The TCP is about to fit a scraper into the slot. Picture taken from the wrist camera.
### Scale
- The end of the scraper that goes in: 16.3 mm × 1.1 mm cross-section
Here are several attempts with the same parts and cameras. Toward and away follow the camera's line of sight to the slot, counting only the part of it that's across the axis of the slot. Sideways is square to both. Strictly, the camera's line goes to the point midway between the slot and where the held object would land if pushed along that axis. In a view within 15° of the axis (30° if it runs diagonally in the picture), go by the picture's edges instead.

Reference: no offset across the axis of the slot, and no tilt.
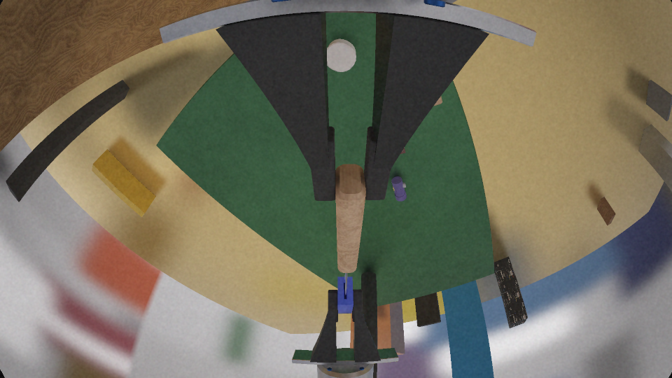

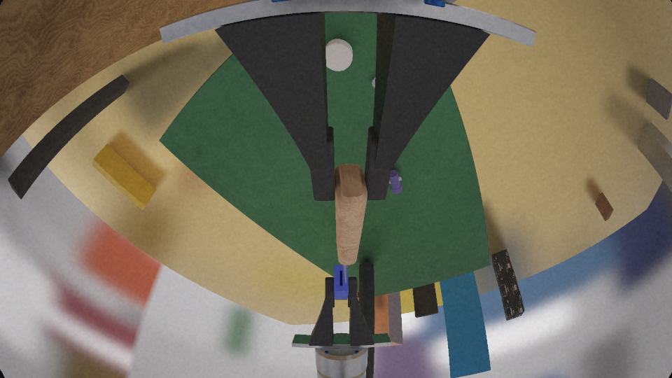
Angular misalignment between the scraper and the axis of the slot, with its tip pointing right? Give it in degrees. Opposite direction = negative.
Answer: 0
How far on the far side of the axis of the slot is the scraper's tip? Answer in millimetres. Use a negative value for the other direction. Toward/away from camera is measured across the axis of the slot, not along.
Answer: -5.4
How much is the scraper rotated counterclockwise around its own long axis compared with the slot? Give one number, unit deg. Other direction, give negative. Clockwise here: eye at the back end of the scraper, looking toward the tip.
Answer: +5
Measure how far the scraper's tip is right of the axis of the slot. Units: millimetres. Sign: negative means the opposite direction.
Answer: +3.6
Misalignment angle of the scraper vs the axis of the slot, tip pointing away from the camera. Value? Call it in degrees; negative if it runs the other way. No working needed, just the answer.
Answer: +3

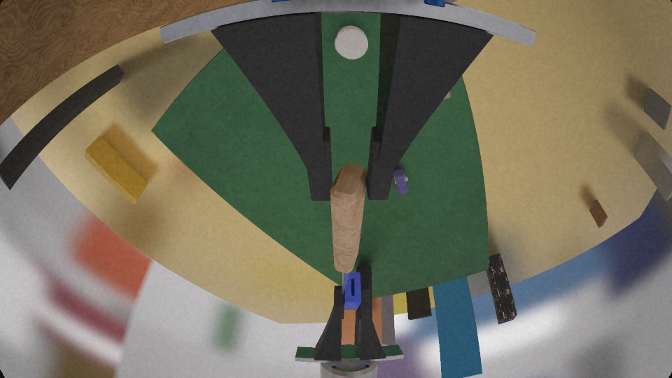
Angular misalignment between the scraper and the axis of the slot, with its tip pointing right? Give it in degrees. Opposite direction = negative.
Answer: +3
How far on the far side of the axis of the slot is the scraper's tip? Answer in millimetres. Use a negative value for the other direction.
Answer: -2.2
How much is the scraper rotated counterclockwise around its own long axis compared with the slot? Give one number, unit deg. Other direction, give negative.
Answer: -19
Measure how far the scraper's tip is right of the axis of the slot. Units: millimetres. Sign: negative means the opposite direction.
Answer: -7.1
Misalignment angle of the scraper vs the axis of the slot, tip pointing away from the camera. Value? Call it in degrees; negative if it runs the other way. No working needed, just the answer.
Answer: -2

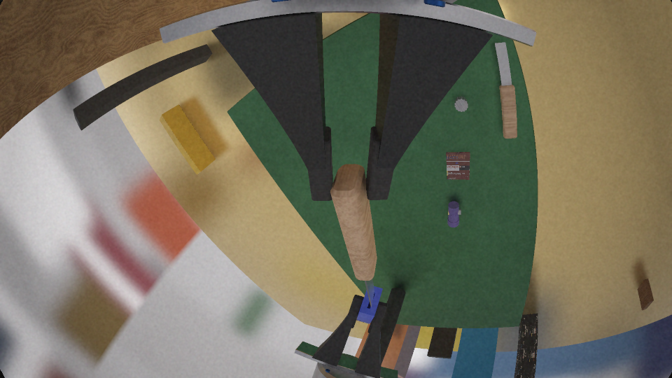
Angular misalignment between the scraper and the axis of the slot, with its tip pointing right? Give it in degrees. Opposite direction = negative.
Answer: +12
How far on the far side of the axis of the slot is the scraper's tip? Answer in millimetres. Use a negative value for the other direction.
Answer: -2.2
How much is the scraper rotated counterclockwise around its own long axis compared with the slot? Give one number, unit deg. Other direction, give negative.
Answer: +7
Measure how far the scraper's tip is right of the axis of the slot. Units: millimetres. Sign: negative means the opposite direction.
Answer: +0.9
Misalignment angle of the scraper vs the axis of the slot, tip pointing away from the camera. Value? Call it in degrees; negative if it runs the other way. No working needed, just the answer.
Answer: 0

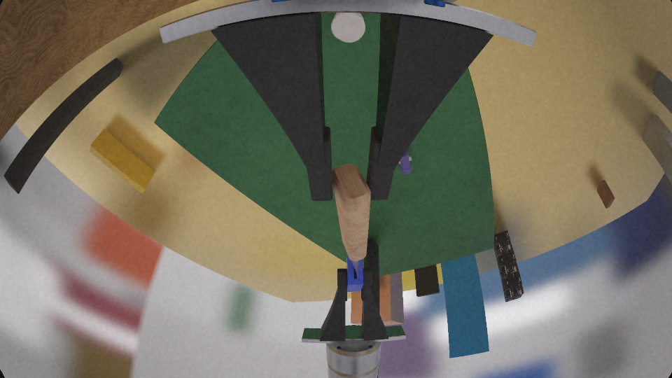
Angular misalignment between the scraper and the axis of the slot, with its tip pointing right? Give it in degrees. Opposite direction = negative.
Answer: +4
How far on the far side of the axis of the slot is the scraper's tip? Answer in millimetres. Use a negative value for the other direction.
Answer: +0.3
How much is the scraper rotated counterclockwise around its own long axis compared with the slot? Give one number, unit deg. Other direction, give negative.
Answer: +19
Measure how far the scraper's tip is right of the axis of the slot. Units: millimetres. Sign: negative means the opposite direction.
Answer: -0.1
